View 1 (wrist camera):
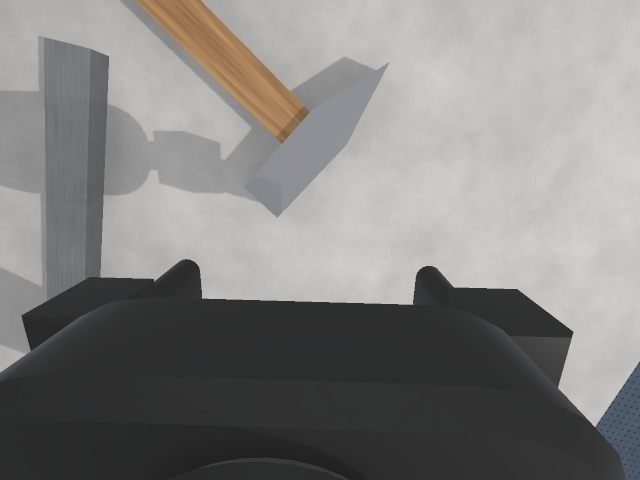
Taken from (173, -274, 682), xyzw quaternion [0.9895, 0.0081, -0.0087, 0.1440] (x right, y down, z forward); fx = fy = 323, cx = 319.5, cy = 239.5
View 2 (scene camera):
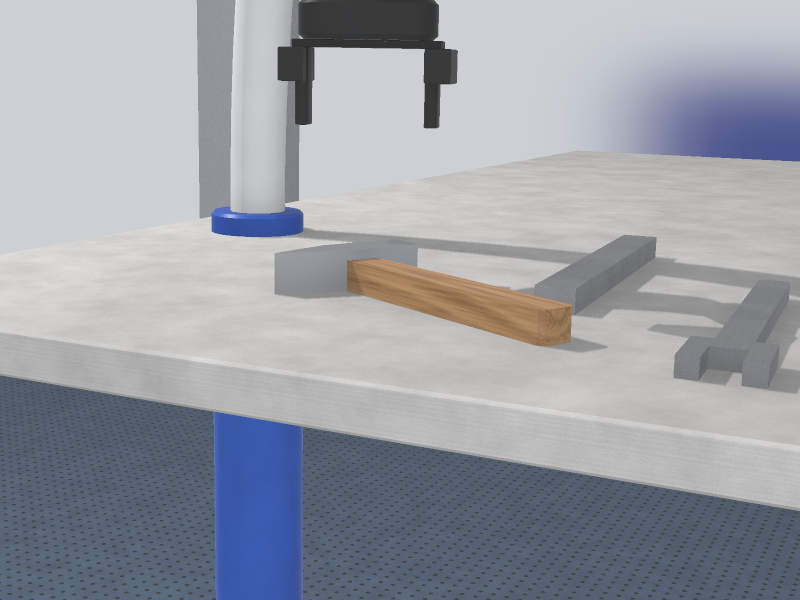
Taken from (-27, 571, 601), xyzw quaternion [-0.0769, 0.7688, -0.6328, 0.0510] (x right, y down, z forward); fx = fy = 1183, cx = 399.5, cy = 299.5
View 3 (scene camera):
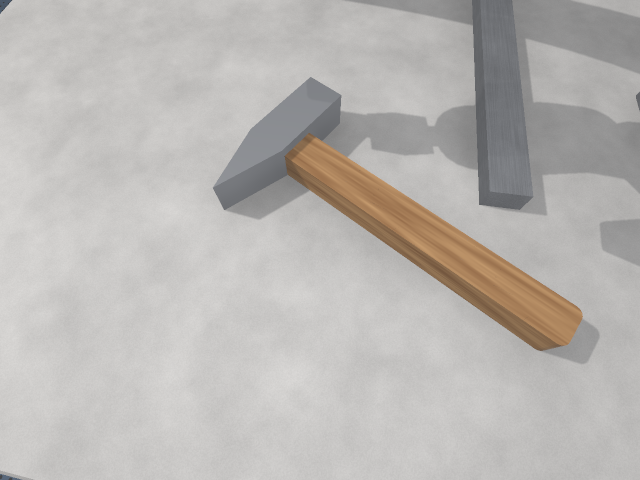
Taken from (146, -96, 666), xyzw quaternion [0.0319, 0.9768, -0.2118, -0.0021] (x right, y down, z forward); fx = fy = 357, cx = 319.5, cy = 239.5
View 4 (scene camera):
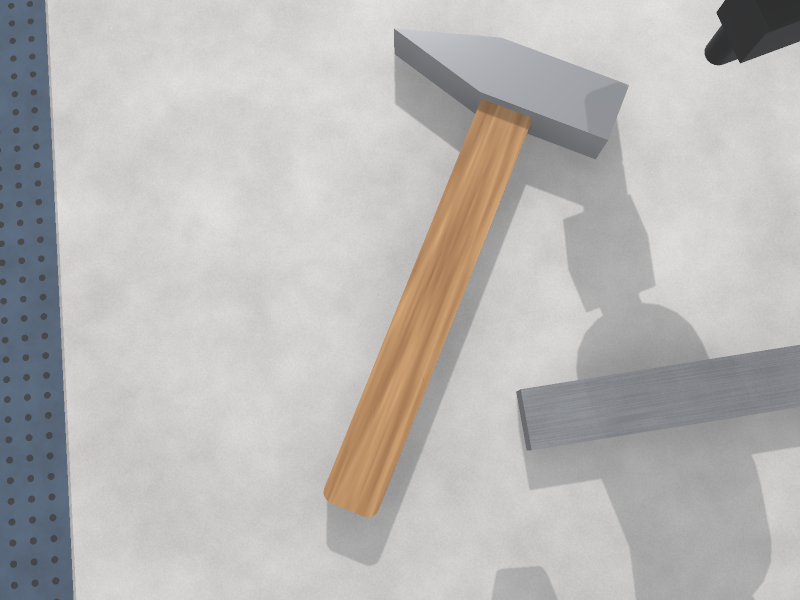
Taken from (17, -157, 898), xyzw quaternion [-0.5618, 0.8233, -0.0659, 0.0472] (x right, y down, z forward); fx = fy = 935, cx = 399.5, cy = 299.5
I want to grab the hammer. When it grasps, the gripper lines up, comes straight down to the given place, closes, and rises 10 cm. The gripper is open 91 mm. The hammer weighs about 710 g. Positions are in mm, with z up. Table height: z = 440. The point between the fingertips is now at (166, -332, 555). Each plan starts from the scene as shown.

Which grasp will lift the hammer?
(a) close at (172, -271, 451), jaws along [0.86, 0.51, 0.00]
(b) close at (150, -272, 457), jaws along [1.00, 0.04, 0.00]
(b)
